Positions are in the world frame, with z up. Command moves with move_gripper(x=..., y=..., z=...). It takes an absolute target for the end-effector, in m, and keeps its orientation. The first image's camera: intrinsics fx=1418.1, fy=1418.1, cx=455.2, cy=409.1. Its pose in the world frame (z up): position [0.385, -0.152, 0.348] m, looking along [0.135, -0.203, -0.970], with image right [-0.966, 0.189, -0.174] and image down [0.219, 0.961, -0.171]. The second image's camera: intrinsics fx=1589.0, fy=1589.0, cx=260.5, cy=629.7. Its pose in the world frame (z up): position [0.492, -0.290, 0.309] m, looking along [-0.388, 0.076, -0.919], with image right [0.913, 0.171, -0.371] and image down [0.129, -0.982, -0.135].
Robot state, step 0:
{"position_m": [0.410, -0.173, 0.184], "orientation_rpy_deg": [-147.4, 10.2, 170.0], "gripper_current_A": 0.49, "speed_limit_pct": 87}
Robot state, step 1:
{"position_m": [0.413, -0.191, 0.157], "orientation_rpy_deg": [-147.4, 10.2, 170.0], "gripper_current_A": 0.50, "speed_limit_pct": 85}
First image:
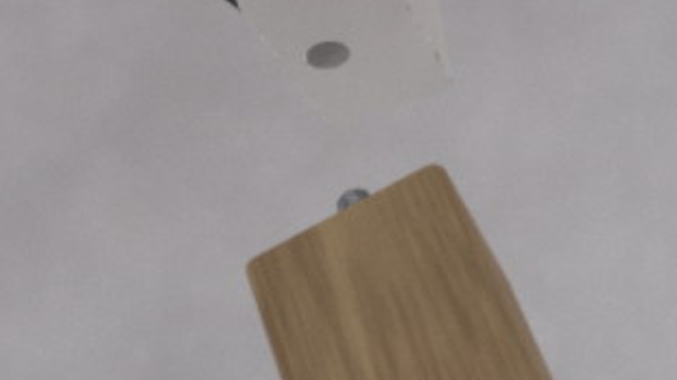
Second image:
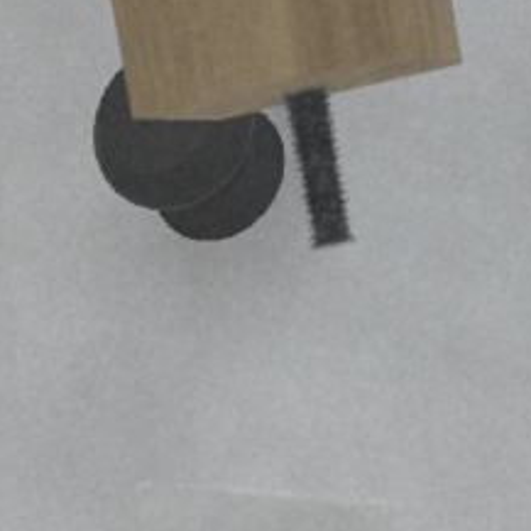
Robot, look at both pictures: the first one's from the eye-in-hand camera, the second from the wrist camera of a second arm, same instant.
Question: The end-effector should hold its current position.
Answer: move_gripper(x=0.413, y=-0.191, z=0.157)
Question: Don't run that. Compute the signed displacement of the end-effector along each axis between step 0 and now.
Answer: [0.003, -0.018, -0.027]
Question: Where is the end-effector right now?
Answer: [0.413, -0.191, 0.157]
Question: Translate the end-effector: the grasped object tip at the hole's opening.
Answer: move_gripper(x=0.414, y=-0.219, z=0.150)
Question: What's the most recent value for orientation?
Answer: [-147.4, 10.2, 170.0]
